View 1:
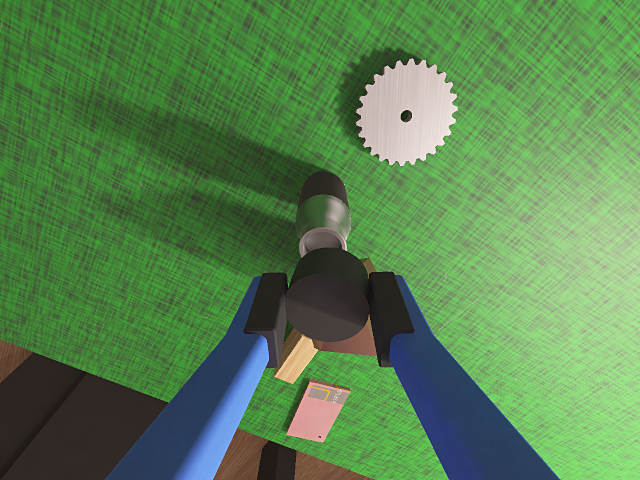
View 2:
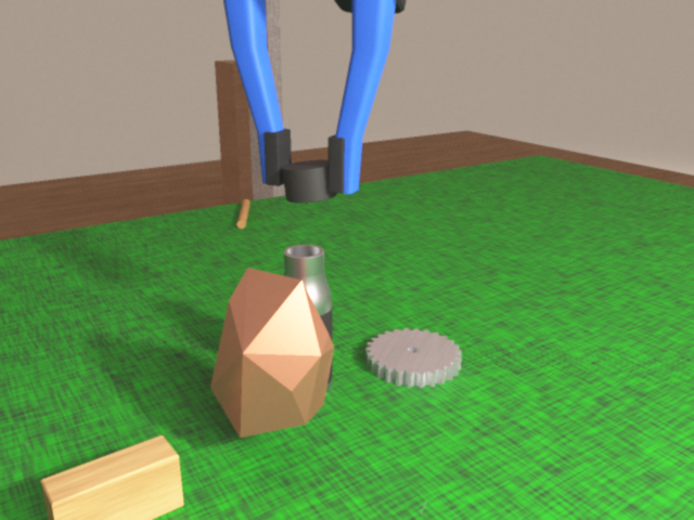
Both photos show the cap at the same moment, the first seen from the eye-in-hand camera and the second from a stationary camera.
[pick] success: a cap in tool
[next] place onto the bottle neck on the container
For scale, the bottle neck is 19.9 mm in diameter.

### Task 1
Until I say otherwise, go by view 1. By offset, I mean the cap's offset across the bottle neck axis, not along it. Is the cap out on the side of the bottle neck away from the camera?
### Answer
No
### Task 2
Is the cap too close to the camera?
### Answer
Yes.
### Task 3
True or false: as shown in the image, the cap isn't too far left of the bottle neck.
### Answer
True
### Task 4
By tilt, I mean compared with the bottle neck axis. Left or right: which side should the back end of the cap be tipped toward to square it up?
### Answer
Right
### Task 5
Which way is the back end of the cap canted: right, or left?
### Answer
It's canted left.
